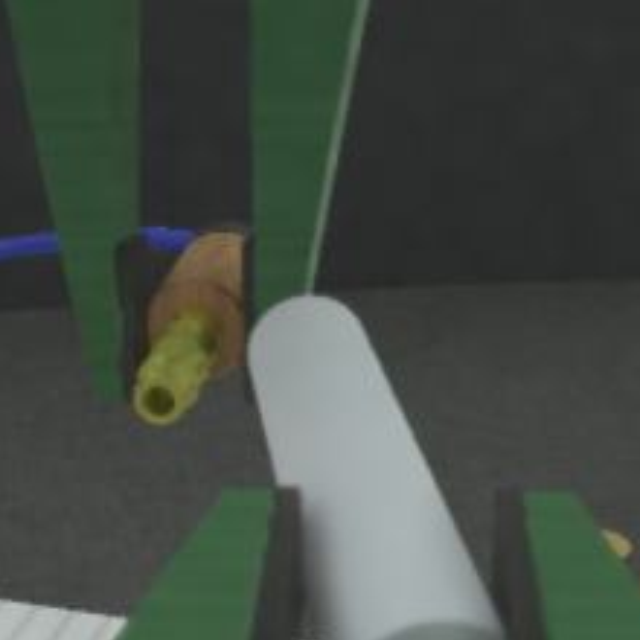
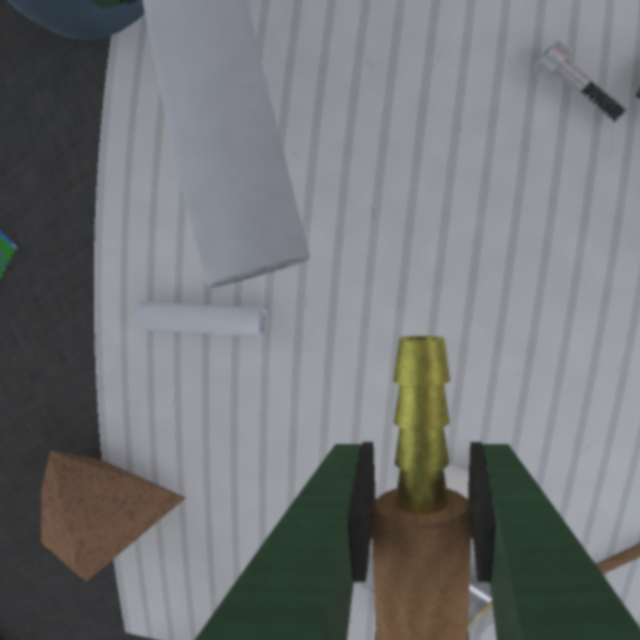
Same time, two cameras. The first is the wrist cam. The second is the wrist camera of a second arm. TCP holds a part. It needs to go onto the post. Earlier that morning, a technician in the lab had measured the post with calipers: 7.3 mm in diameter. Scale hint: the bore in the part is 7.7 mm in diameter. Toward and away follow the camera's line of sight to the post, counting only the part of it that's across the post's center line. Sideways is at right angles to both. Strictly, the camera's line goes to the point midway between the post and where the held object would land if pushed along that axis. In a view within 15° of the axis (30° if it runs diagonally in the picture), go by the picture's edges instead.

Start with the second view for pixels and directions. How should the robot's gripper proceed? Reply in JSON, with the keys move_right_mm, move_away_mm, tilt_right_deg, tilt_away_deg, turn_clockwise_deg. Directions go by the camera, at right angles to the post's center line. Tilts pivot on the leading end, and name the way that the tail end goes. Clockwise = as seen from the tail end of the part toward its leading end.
{"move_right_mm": 18.8, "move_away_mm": 7.5, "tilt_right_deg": 13, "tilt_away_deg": -4, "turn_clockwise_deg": 0}
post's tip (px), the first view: [159, 401]
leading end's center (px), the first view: [306, 350]
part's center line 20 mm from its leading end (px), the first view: [338, 441]
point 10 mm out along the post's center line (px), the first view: [138, 439]
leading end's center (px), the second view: [259, 273]
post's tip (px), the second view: [421, 338]
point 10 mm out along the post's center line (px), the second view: [421, 258]
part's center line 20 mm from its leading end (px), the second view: [217, 106]
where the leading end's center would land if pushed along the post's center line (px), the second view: [263, 354]
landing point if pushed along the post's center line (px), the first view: [315, 319]

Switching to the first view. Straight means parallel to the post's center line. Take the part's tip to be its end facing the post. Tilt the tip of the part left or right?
Right

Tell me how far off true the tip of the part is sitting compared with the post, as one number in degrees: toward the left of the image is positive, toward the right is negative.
14°
